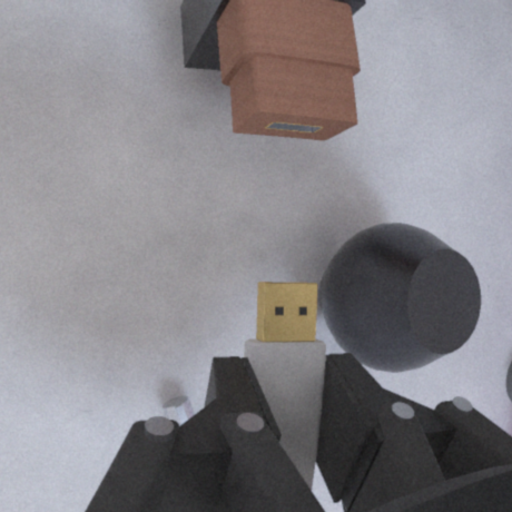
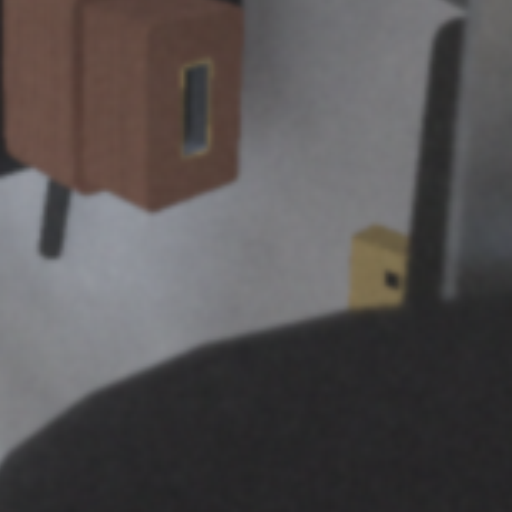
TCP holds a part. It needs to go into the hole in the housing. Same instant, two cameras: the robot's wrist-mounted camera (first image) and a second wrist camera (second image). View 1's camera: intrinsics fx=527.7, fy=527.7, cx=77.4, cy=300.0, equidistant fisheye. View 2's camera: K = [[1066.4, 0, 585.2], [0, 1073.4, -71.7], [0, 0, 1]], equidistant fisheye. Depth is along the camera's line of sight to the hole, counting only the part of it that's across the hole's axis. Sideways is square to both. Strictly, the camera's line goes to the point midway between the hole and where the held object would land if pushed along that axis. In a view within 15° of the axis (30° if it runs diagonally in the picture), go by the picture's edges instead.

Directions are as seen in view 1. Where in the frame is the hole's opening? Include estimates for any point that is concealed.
[294, 127]

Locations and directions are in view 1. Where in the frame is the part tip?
[287, 282]

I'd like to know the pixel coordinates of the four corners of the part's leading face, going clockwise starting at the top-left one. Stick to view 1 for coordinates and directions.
[257, 281], [309, 282], [318, 283], [264, 282]

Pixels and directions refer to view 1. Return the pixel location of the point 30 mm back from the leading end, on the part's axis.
[280, 424]

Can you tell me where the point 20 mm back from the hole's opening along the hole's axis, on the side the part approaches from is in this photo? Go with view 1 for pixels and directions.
[298, 212]

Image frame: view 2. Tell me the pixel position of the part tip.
[360, 276]

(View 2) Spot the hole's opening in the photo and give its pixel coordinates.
[195, 109]

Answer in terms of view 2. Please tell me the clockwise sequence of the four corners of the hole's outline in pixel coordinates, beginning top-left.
[183, 68], [209, 61], [207, 148], [181, 157]

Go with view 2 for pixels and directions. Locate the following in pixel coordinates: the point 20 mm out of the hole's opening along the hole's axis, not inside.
[309, 153]

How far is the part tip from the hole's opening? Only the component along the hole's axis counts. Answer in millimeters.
35.8 mm

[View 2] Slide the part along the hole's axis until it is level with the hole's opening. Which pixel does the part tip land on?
[140, 178]

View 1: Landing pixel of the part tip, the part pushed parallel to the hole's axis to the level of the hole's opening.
[282, 112]

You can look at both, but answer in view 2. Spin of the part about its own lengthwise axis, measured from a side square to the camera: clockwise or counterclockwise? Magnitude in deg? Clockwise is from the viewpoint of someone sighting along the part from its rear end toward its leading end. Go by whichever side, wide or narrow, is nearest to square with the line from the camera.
Counterclockwise, 34°

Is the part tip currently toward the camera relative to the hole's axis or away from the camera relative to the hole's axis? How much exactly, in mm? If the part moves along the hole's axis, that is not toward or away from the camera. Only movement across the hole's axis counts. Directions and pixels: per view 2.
Toward, 5.0 mm

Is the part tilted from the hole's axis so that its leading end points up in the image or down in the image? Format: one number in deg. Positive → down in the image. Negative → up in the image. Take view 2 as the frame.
0

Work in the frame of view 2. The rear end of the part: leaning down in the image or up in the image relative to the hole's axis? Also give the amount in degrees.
0°

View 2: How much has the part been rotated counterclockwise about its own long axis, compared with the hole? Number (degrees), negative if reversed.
+1
